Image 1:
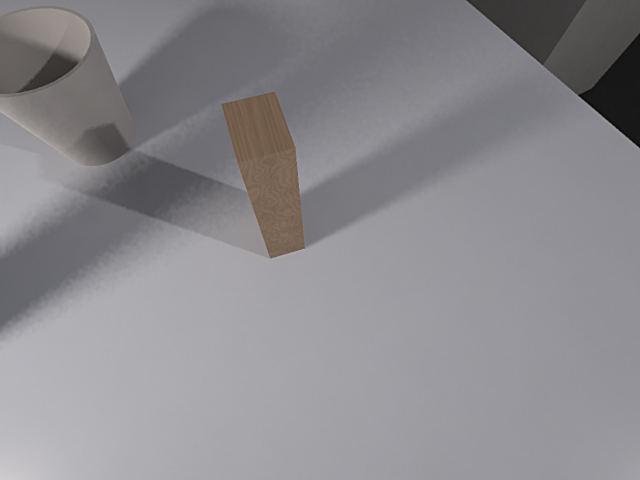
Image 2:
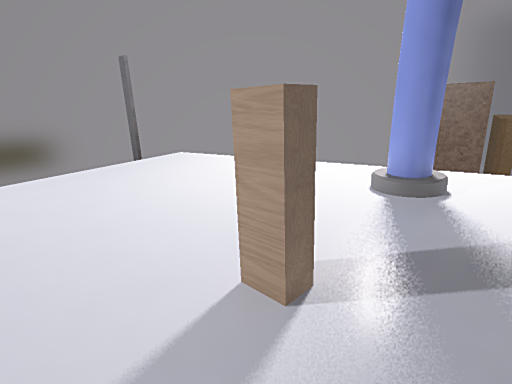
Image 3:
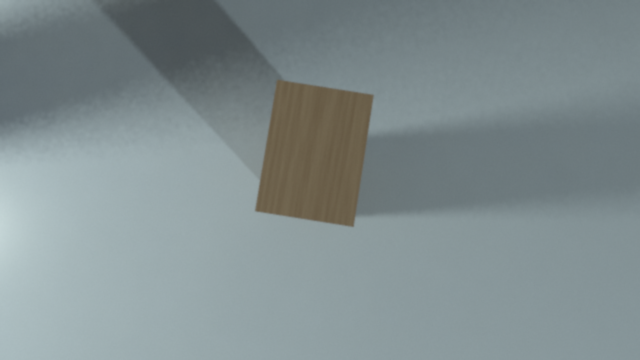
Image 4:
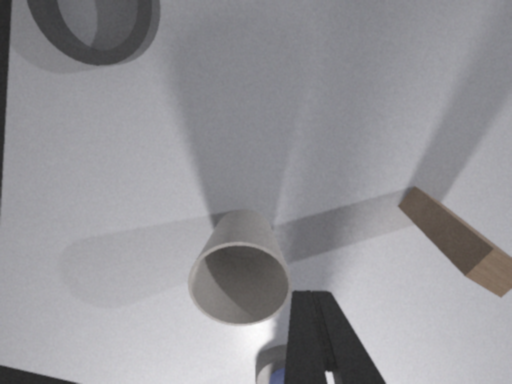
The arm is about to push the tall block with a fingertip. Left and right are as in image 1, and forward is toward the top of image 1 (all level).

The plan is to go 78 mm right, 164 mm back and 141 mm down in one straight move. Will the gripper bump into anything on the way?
Yes.
